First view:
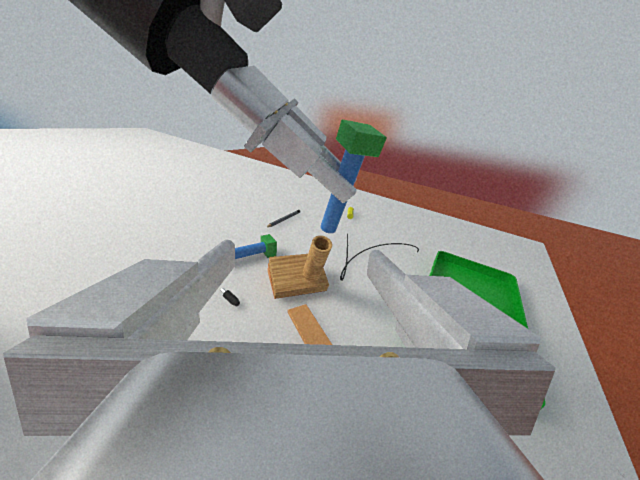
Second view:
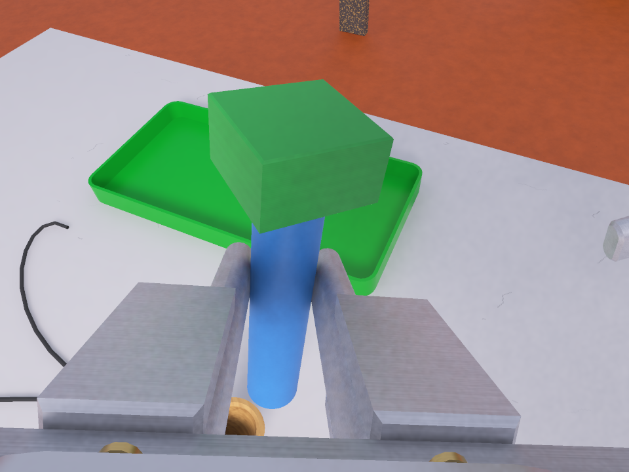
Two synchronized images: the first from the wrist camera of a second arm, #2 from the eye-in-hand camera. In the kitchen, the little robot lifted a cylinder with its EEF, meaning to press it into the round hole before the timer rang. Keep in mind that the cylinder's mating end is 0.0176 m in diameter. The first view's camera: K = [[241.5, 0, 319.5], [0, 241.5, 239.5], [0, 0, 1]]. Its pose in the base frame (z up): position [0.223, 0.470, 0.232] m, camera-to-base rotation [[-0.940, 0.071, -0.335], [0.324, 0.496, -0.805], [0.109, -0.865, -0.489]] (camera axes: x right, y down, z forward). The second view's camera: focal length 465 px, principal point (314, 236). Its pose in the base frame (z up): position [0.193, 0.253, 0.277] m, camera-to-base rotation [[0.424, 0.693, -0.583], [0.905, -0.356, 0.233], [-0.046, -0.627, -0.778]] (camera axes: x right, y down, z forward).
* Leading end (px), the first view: (328, 228)
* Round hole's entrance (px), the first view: (322, 243)
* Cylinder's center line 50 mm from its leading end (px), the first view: (342, 187)
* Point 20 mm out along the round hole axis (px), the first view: (326, 232)
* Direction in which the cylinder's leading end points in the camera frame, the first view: [-0.25, 0.74, 0.62]
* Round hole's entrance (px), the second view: (233, 426)
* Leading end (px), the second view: (272, 385)
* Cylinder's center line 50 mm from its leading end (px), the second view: (281, 290)
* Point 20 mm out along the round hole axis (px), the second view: (242, 402)
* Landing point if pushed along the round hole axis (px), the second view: (253, 429)
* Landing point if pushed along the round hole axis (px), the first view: (321, 248)
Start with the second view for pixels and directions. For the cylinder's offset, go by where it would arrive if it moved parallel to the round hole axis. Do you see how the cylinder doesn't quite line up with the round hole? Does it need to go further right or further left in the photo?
It needs to go further left.
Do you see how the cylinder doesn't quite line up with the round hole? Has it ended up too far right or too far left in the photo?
It's ended up too far right.
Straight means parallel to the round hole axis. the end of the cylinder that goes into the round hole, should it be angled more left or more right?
left
